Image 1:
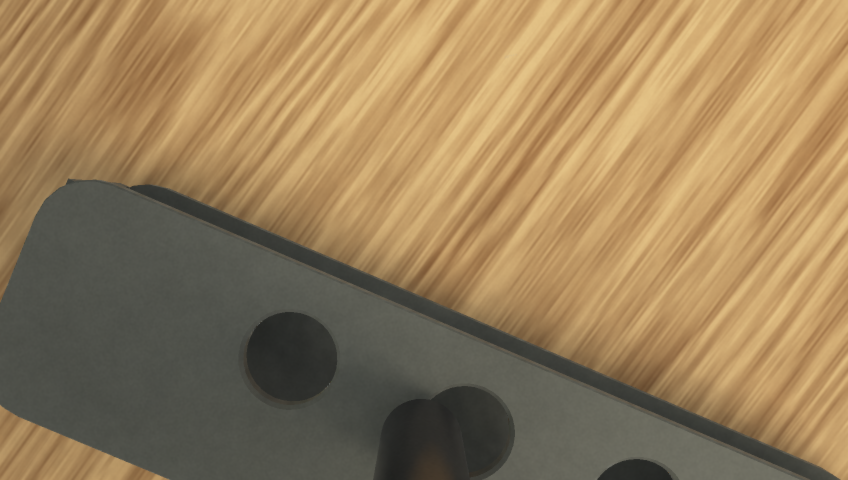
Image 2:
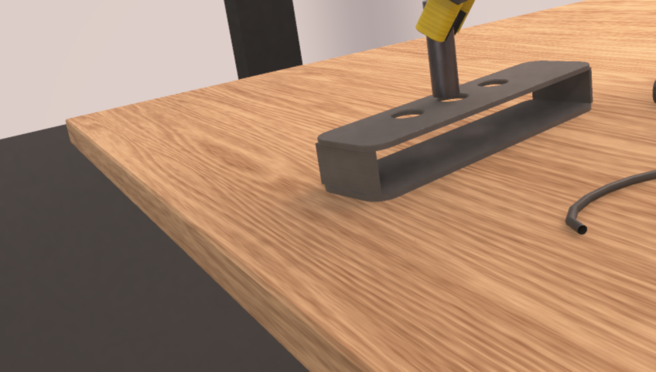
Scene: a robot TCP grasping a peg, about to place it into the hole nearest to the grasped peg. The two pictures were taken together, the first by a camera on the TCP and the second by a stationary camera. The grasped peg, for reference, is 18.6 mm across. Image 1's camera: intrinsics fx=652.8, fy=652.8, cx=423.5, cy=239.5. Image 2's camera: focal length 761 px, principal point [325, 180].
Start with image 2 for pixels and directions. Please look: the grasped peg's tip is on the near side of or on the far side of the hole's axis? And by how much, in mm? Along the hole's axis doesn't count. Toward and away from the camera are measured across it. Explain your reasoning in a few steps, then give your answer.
Image 2: tip at [446, 94], hole at [451, 97]
Image 1: tip at [421, 438], hole at [464, 433]
Let g be the gap along the axis, d the offset away from image 2's camera, and s the offset to the right in image 2
s ≈ -3.6 mm
In image 2 it looks 2.2 mm out along the axis: 0.98 g + 0.21 d = 2.2
In image 1 it looks -9.9 mm across the axis (right is positive): 0.99 d + 0.14 s = -9.9
Solving: g = 4.3 mm, d = -9.5 mm
Answer: Near side, 9.5 mm
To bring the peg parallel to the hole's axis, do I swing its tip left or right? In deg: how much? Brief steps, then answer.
Tip at [446, 94]
30 mm back along its center line: [441, 50]
If it were straight, that would be at [441, 50]
The difference has a component of 0.0 px right
At about 1.52 px/mm, that's 0.0 / 1.52 = 0.0 mm
Its back end leans asin(0.0 / 30) = 0° that way
Answer: 0°
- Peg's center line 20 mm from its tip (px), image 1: [421, 474]
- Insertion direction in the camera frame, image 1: [-0.01, -0.05, 1.00]
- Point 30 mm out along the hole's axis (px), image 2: [447, 54]
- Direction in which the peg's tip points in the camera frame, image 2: [0.15, 0.94, 0.30]
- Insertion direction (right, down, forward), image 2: [0.15, 0.94, 0.30]
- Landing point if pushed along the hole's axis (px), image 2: [446, 100]
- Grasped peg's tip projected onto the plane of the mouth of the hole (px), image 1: [421, 432]
